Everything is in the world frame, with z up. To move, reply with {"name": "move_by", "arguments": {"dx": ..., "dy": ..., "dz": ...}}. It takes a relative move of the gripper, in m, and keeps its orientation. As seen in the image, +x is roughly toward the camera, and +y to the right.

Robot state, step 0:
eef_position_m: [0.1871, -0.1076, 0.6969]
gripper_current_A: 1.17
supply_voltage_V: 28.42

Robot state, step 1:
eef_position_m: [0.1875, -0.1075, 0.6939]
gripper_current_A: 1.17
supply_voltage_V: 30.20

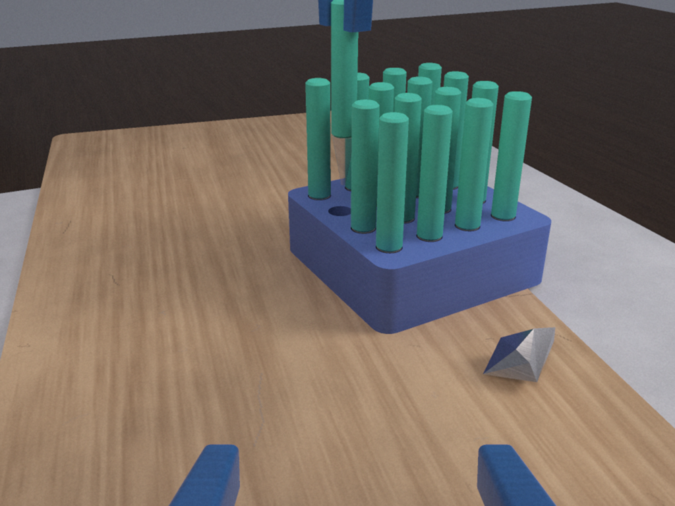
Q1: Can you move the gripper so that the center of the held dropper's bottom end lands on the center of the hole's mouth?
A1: {"name": "move_by", "arguments": {"dx": -0.0003, "dy": -0.0012, "dz": -0.0127}}
